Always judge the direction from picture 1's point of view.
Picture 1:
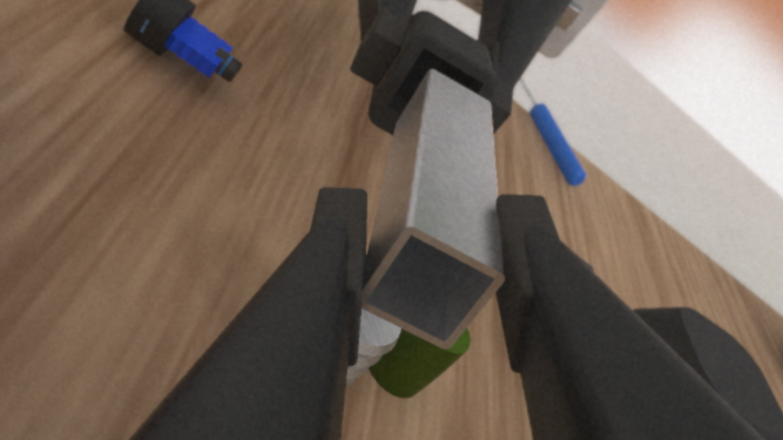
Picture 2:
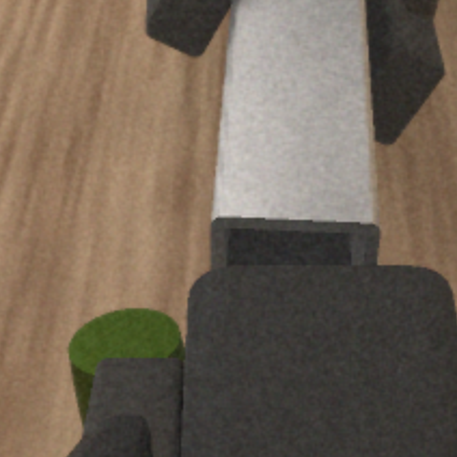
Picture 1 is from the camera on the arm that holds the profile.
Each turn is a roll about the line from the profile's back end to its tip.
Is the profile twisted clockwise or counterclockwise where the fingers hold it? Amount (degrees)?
Clockwise, 27°
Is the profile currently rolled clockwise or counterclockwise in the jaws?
Clockwise
